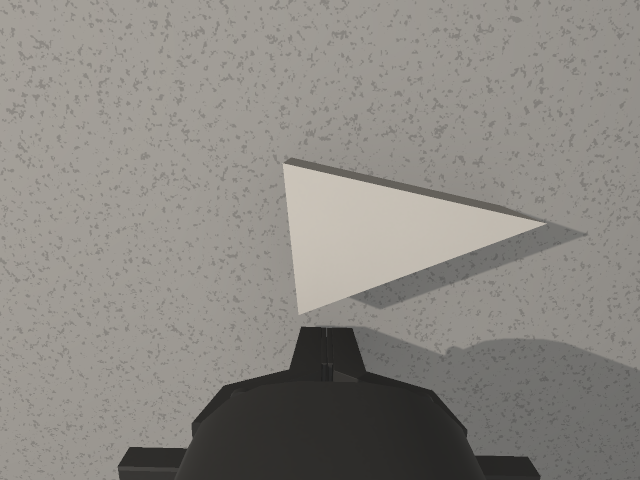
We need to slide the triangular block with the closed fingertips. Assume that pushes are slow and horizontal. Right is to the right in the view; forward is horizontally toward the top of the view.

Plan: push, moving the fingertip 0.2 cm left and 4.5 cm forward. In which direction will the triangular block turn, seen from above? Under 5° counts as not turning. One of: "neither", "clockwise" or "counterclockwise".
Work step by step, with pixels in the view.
The push goes from (325, 352) to (318, 224).
In the view, it goes mostly up.
The center of mass is at (369, 225). Projected to the push's height, it's at (366, 219).
The push's line passes left of the center of mass.
Pushing up, left of the center of mass, turns it clockwise.
Answer: clockwise

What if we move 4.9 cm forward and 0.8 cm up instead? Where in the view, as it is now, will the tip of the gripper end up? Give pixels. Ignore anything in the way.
(326, 218)
